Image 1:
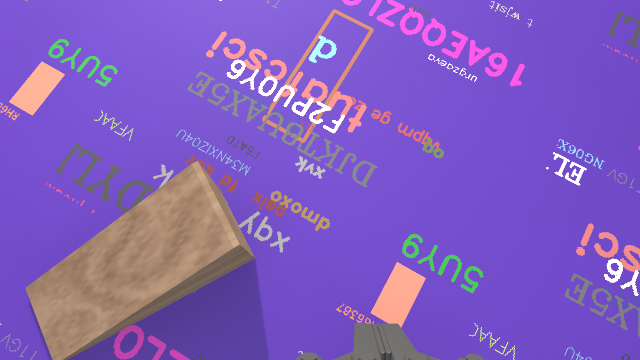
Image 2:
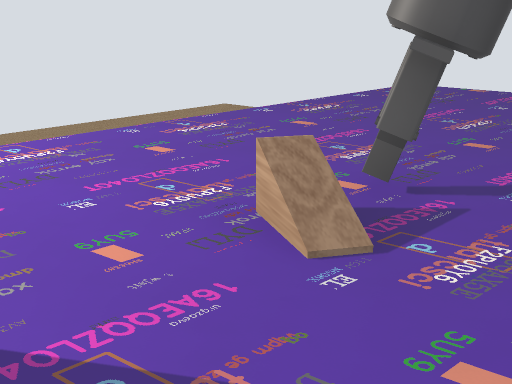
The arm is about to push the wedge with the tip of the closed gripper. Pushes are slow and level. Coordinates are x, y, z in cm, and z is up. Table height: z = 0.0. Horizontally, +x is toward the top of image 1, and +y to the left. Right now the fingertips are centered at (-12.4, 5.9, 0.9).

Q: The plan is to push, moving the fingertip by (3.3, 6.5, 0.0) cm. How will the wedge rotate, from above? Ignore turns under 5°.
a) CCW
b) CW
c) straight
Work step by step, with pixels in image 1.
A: The push goes from (376, 346) to (183, 244).
In image 1, it goes mostly left.
The center of mass is at (160, 254).
The push's line passes above the center of mass.
Pushing left, above the center of mass, turns it counterclockwise.
Answer: a

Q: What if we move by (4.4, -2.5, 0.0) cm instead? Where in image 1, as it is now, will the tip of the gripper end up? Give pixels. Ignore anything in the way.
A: (443, 215)
